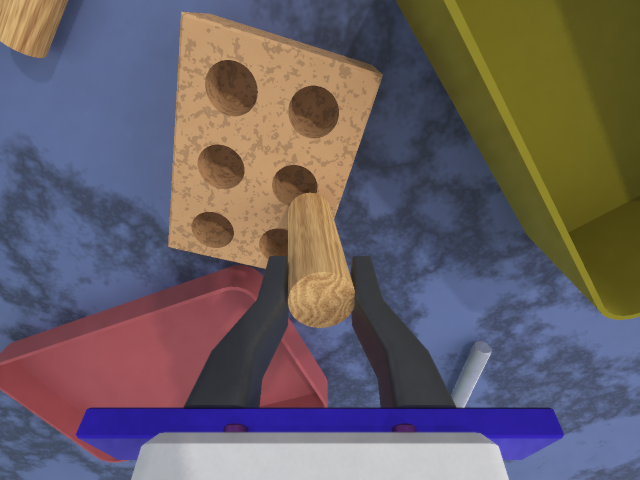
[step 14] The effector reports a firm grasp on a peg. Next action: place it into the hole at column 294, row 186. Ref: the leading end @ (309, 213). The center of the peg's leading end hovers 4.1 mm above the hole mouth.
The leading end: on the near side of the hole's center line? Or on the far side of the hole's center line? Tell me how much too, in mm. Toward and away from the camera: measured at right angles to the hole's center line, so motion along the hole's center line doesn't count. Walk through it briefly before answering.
Leading end at (309, 213), hole at (294, 186)
Gap along the axis ≈ 4.1 mm
Pushed straight in, it lands at (310, 209)
Its miss has a component of 20.2 px to the far side
Scale that way ≈ 2.0 px/mm
Offset = 20.2 / 2.0 = 10.1 mm
Final answer: 10.1 mm to the far side

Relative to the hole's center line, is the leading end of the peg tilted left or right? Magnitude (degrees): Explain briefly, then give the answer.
Leading end at (309, 213)
50 mm back along its center line: (318, 271)
If it were straight, that would be at (304, 282)
The difference has a component of 11.9 px right
At about 3.03 px/mm, that's 11.9 / 3.03 = 3.9 mm
Its rear end leans asin(3.9 / 50) = 4° that way, so its leading end points left
Final answer: 4° left

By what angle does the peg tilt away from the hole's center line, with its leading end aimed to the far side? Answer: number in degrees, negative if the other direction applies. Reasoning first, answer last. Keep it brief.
If it were straight, the peg would be seen about 28° from end-on
It's seen about 23° from end-on
Its rear end leans 28 - 23 = 5° to the near side, so its leading end points to the far side
Final answer: 5

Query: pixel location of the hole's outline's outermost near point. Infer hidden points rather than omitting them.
(297, 165)

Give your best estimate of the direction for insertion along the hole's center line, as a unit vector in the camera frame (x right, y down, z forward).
[0.01, -0.53, 0.85]

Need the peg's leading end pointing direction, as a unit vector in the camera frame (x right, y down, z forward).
[-0.08, -0.45, 0.89]
